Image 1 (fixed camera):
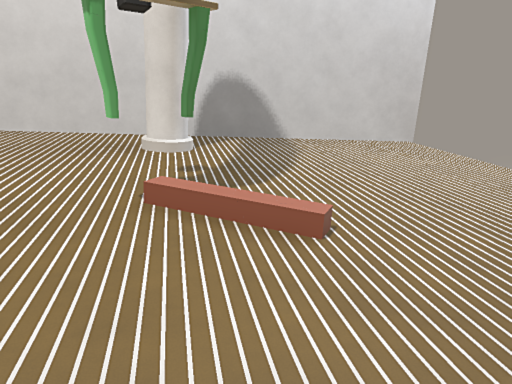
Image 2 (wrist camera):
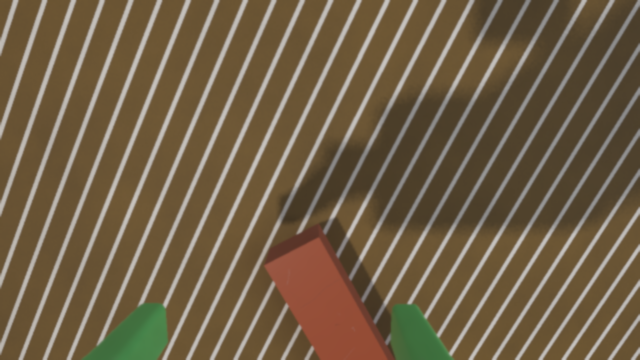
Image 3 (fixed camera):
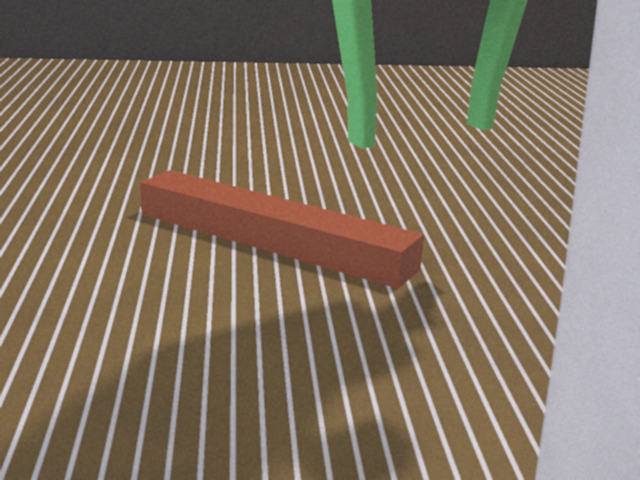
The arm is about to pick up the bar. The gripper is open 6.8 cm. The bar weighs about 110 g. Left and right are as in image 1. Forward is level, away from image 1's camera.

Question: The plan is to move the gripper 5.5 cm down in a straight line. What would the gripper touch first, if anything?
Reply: Nothing
